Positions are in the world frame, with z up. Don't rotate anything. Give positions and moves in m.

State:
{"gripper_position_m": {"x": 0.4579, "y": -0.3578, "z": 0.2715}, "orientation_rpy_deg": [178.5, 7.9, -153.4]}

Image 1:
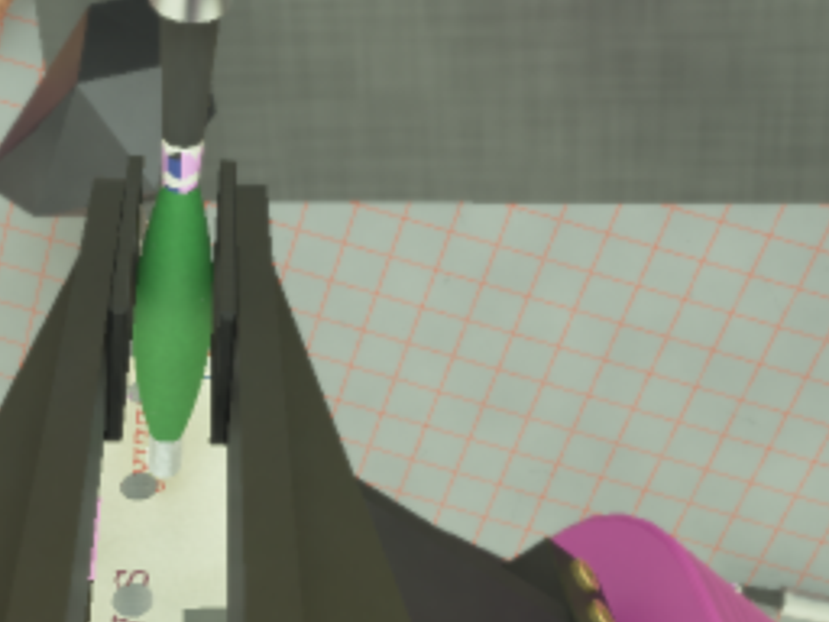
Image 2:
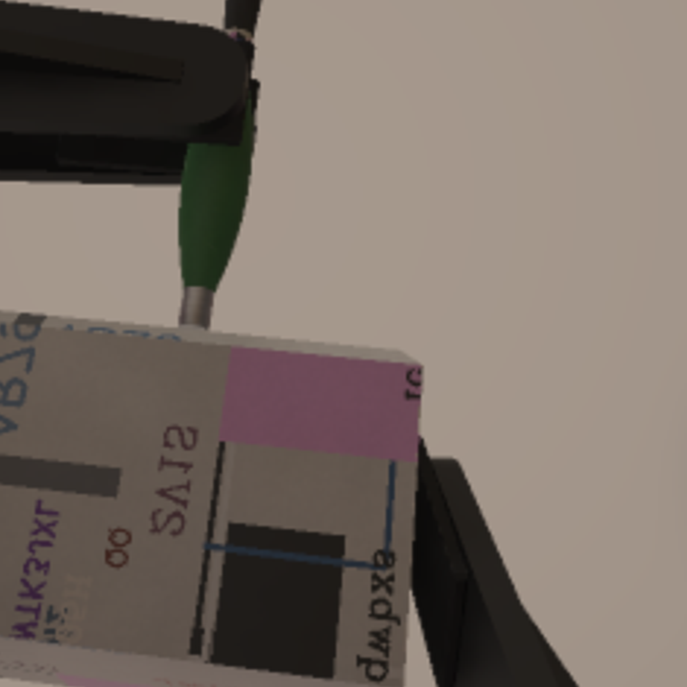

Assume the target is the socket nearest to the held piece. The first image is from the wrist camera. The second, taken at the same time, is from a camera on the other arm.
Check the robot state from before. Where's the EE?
{"x": 0.4579, "y": -0.3578, "z": 0.2715}
